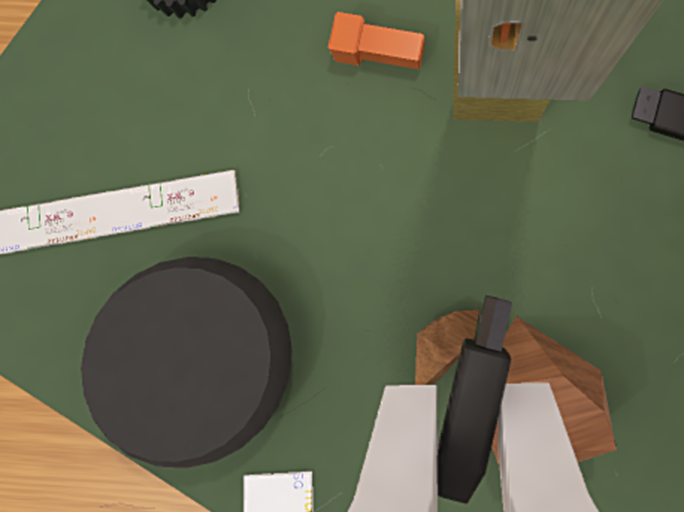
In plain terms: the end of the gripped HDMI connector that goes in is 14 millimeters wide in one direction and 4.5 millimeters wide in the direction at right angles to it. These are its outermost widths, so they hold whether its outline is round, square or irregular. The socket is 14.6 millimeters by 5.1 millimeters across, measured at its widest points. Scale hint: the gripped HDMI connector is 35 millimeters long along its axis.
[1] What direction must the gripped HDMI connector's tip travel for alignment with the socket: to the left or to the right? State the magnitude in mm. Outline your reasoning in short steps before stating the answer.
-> Tip at (497, 298), socket at (505, 36)
Gap along the axis ≈ 51.1 mm
Pushed straight in, it lands at (501, 37)
Its miss has a component of 3.2 px to the left
Scale that way ≈ 5.02 px/mm
Offset = 3.2 / 5.02 = 0.6 mm
Final answer: right, 0.6 mm
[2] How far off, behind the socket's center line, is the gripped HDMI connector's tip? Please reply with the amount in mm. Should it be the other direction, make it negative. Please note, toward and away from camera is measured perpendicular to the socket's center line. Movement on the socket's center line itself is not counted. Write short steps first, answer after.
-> Tip at (497, 298), socket at (505, 36)
Gap along the axis ≈ 51.1 mm
Pushed straight in, it lands at (501, 37)
Its miss has a component of 1.2 px away from the viewer
Scale that way ≈ 1.79 px/mm
Offset = 1.2 / 1.79 = 0.7 mm
Final answer: 0.7
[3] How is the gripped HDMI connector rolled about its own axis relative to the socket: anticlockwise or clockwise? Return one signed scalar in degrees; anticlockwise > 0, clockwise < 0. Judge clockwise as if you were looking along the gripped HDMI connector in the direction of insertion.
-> 1
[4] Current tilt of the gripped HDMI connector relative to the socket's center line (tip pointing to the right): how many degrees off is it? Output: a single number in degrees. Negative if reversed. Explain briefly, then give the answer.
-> Tip at (497, 298)
30 mm back along its center line: (459, 463)
If it were straight, that would be at (495, 469)
The difference has a component of 36.1 px to the left
At about 5.6 px/mm, that's 36.1 / 5.6 = 6.4 mm
Its rear end leans asin(6.4 / 30) = 12° that way, so its tip points to the right
Final answer: 12
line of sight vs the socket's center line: 69°
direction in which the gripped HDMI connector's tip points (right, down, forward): [0.24, -0.96, 0.17]
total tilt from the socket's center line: 12°
